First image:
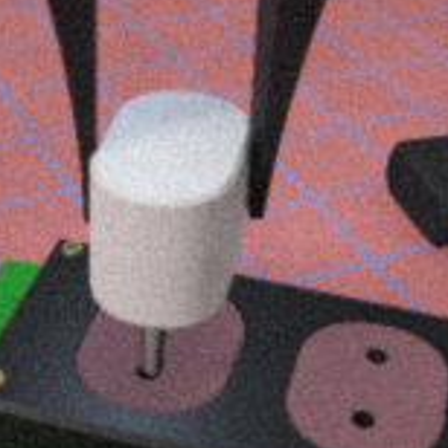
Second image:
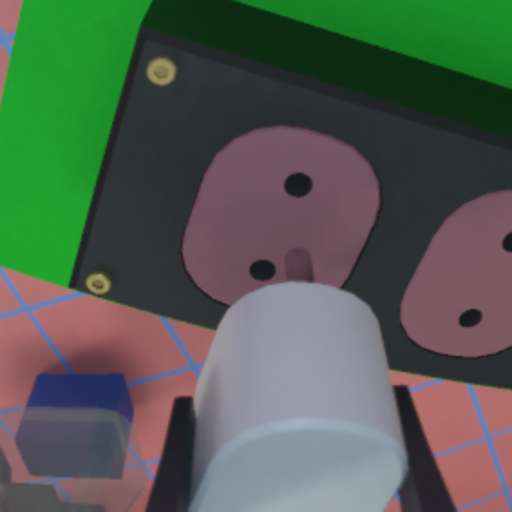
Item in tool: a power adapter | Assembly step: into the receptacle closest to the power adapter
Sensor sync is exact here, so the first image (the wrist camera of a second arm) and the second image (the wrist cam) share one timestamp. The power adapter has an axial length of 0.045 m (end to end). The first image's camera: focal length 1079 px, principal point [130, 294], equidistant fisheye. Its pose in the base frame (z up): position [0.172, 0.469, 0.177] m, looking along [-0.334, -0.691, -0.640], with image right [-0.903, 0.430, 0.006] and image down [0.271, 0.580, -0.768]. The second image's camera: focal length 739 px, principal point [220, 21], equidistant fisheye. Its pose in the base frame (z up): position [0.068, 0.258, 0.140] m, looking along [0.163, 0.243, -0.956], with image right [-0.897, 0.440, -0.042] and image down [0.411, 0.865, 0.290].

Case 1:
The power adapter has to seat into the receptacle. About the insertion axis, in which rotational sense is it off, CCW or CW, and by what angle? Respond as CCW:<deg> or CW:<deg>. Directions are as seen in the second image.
CCW:2.2
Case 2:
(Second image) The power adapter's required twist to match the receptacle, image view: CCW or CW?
CW
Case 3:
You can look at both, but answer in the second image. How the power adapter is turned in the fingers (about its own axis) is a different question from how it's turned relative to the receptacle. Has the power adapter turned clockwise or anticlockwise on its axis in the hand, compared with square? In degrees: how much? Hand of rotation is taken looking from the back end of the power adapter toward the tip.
clockwise, 19.1°
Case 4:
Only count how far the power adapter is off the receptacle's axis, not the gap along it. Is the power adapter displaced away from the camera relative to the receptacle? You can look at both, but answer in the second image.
Yes
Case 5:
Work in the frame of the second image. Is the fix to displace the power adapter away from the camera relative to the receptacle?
No
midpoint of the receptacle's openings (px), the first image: [162, 341]
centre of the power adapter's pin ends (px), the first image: [164, 335]
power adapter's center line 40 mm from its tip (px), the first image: [172, 163]
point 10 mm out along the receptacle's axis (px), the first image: [163, 304]
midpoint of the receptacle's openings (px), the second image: [280, 229]
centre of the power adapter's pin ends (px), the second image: [280, 299]
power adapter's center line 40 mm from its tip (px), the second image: [290, 484]
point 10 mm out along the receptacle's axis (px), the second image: [281, 261]
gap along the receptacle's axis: 9.4 mm
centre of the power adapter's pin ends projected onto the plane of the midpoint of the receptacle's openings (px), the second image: [279, 267]
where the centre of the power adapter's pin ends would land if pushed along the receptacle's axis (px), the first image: [163, 369]
